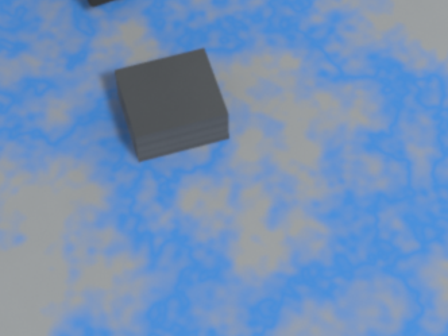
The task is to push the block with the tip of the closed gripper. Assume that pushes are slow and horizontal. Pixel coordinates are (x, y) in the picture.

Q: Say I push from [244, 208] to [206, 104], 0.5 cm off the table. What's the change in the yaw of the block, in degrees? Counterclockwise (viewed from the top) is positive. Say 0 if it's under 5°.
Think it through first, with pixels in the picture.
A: In the picture, it goes mostly up.
The center of mass is at [171, 104]. Projected to the push's height, it's at [172, 108].
The push's line passes right of the center of mass.
Pushing up, right of the center of mass, turns it counterclockwise.
Answer: 27
